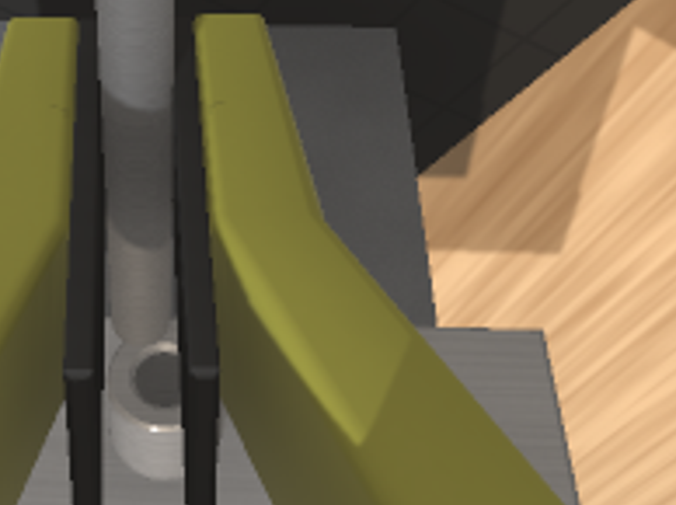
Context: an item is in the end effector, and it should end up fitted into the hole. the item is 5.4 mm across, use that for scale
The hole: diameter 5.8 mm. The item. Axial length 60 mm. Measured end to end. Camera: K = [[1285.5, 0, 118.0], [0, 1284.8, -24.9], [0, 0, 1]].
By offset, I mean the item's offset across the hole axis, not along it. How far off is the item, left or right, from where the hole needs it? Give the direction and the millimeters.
2 mm left
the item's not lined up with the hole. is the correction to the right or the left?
to the right
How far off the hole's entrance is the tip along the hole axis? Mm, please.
7 mm
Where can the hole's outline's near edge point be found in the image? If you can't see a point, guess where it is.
[165, 403]
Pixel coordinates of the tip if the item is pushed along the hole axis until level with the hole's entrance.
[142, 361]
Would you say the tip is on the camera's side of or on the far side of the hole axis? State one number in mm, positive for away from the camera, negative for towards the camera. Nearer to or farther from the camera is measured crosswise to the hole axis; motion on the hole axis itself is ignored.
2
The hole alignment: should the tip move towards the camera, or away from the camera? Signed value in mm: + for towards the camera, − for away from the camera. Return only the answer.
2
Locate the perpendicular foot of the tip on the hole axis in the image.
[164, 336]
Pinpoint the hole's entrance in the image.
[164, 375]
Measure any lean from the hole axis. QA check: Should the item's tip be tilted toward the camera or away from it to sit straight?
The tip should be tilted 2° toward the camera.
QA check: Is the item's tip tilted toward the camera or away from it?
The tip is tilted 2° away from the camera.
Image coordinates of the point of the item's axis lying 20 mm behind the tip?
[138, 196]
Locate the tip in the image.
[140, 321]
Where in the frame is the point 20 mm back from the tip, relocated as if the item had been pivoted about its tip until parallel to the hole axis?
[135, 188]
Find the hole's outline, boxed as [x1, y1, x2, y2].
[134, 349, 194, 403]
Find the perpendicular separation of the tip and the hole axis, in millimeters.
3
